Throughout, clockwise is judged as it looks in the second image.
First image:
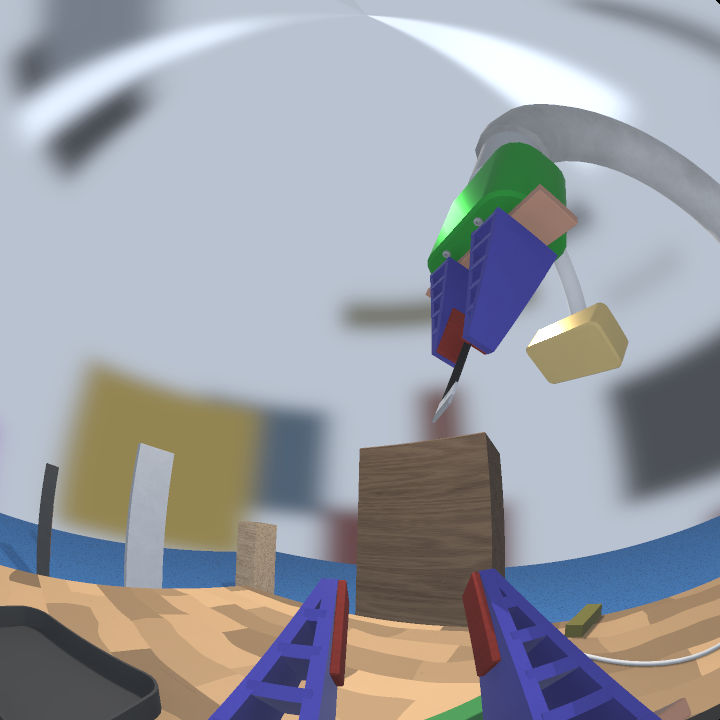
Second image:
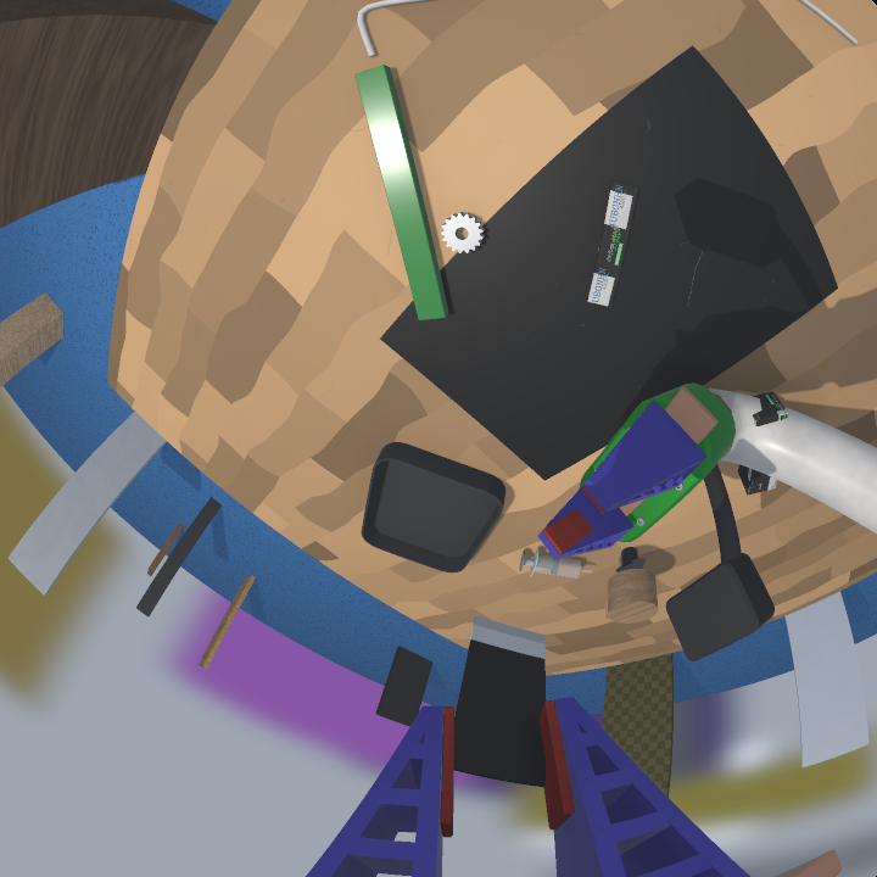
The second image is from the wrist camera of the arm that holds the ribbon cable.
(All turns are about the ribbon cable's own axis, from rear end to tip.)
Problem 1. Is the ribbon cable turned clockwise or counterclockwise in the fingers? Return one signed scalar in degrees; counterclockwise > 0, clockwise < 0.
-18
